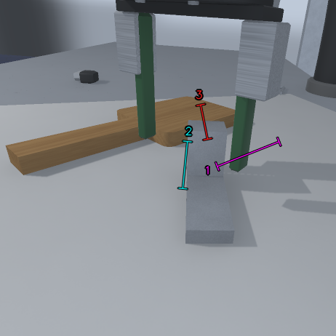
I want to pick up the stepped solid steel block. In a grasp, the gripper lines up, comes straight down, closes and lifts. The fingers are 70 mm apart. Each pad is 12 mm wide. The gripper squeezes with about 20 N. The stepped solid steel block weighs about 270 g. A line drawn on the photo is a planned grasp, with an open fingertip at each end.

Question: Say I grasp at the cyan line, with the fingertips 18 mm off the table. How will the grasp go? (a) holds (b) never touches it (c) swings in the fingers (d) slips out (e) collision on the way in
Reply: a
